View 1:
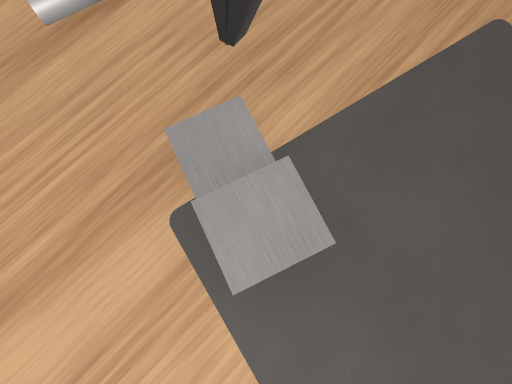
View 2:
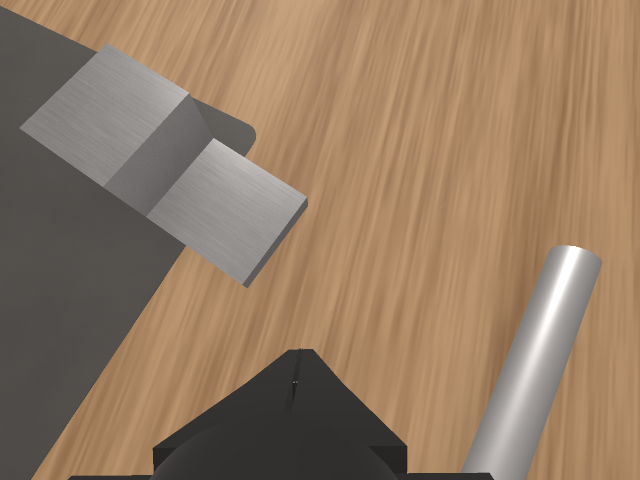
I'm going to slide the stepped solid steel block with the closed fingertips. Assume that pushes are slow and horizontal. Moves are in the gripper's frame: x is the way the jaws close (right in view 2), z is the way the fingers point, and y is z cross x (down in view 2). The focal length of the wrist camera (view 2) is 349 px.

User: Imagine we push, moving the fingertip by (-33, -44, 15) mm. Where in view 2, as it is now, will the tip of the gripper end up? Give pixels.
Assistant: (233, 264)

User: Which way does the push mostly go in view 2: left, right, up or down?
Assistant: up

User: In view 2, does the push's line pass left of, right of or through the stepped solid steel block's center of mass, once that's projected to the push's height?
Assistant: Through it

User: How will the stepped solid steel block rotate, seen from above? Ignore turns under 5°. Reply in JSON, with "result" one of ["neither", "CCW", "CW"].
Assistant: {"result": "neither"}

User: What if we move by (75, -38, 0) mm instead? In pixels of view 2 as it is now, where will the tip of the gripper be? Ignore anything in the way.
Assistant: (470, 281)
